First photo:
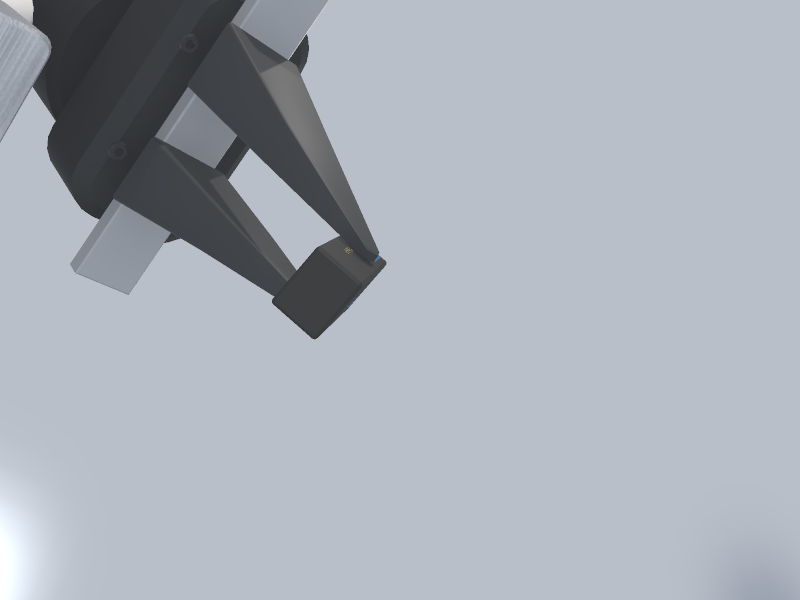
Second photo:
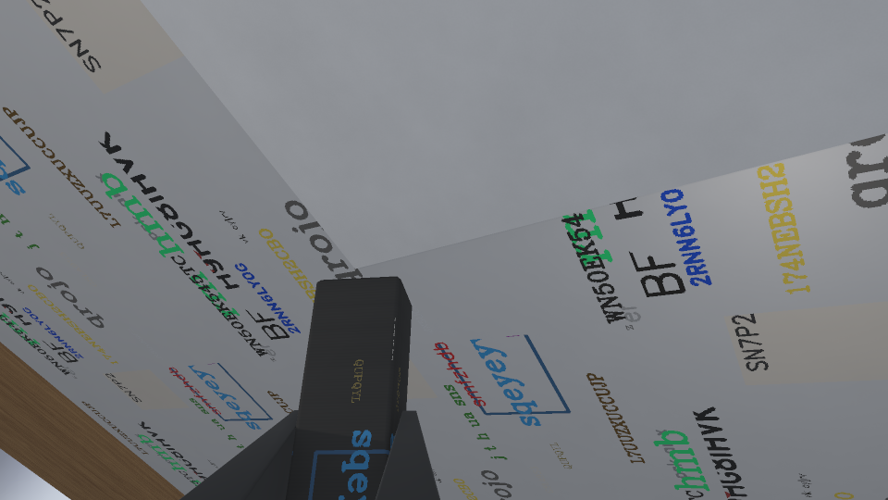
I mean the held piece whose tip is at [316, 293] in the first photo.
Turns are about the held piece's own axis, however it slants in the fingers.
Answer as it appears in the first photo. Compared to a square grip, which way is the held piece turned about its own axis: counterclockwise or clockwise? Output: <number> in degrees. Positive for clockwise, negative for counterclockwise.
5
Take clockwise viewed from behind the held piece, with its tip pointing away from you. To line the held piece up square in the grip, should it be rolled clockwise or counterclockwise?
clockwise
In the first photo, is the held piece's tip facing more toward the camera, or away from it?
toward
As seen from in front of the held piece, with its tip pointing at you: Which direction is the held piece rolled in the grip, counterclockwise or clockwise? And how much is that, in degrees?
clockwise, 5°
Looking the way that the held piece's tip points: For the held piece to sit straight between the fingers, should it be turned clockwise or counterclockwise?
clockwise
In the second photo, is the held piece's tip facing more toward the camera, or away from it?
away
